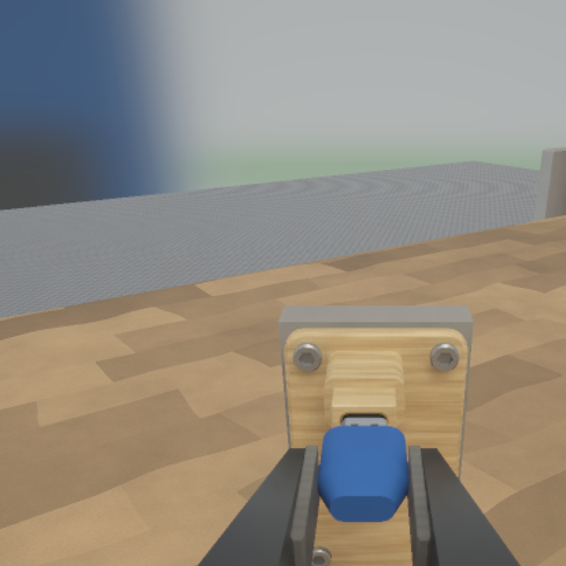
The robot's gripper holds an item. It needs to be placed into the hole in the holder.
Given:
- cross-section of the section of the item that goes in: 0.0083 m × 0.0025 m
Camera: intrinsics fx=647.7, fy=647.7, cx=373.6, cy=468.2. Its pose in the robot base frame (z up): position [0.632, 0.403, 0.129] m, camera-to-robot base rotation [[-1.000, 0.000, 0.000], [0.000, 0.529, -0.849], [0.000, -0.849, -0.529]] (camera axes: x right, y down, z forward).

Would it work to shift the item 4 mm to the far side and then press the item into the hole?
Yes. It's already straight, so go ahead.
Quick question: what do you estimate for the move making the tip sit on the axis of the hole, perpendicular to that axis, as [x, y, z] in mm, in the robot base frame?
[0.3, 0.0, -4.5]
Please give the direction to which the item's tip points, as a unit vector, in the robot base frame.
[0.00, -1.00, 0.00]
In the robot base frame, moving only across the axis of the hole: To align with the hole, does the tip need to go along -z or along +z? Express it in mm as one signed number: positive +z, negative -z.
-4
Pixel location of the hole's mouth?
(363, 421)
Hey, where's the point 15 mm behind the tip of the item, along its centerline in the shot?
(363, 466)
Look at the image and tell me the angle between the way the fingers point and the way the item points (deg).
0°
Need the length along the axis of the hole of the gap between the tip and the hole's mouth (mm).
9 mm
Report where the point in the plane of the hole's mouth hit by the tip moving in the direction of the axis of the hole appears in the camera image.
(365, 400)
